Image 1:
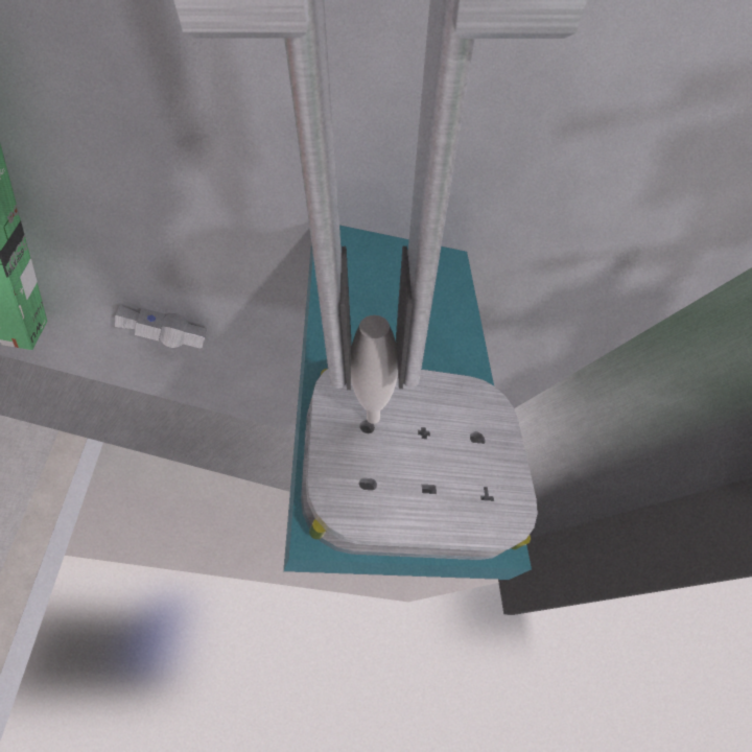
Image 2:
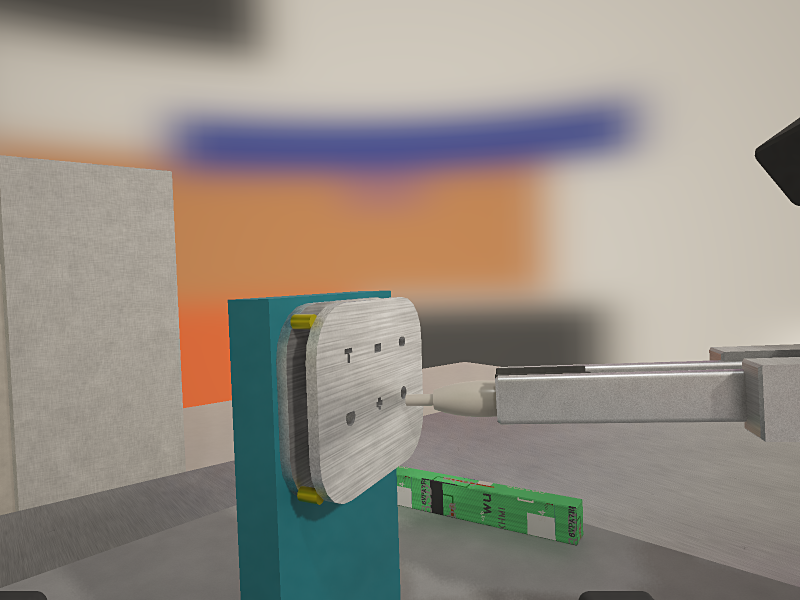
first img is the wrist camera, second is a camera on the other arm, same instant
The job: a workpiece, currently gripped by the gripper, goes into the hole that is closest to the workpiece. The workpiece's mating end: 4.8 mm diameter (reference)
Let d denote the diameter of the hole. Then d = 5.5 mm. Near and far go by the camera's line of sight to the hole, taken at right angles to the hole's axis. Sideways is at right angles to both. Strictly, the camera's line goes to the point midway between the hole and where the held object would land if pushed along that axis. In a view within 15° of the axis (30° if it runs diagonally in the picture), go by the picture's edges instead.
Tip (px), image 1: (373, 418)
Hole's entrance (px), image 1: (367, 426)
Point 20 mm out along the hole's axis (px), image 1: (382, 397)
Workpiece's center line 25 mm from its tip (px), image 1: (373, 380)
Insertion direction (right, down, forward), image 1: [-0.26, 0.56, 0.79]
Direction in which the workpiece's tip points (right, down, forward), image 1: [-0.01, 0.55, 0.84]
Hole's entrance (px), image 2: (403, 392)
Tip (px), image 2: (406, 400)
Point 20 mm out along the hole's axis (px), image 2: (448, 395)
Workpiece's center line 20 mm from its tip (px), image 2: (454, 399)
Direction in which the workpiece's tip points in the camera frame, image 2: [-0.98, 0.06, 0.20]
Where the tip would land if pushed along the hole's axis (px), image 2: (401, 399)
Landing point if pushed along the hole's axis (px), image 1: (371, 420)
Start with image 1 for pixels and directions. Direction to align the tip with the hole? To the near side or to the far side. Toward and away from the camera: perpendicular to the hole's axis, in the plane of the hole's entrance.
Near side
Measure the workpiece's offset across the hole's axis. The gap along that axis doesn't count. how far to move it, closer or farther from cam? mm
closer, 3.2 mm
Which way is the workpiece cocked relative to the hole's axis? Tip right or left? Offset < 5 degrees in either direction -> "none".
Right
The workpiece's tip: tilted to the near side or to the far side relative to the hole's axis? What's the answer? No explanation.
Far side
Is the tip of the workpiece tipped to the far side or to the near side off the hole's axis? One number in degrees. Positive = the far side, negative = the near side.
8
